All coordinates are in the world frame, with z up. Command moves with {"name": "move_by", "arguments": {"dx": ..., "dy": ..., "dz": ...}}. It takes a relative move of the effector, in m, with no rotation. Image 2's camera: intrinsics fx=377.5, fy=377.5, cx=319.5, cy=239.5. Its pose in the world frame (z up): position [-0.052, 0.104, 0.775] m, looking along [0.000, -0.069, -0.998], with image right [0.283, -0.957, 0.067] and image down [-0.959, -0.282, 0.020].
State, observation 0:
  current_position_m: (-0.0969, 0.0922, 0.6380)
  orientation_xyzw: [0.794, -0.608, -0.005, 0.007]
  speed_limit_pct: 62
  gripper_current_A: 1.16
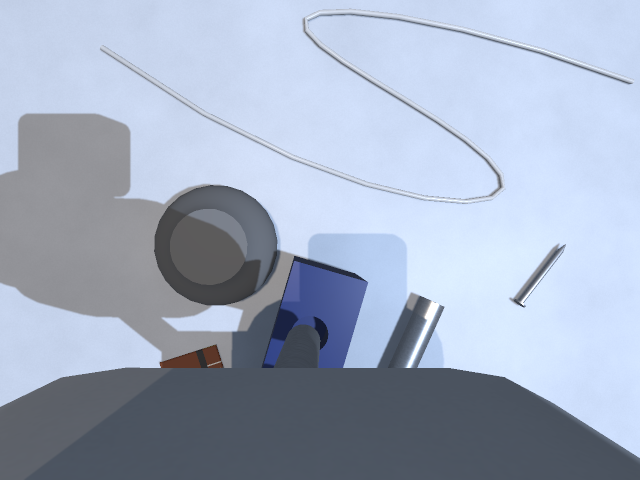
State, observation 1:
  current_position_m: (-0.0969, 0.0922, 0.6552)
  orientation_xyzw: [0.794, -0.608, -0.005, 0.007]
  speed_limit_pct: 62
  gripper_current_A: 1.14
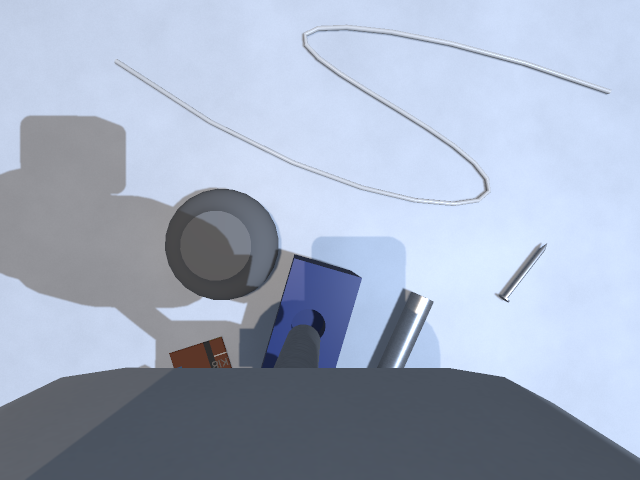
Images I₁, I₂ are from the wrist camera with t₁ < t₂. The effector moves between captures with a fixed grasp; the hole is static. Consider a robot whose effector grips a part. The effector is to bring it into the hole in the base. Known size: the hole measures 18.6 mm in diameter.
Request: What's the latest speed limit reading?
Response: 62%

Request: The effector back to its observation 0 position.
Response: {"name": "move_by", "arguments": {"dx": 0.0000, "dy": 0.0000, "dz": -0.0172}}
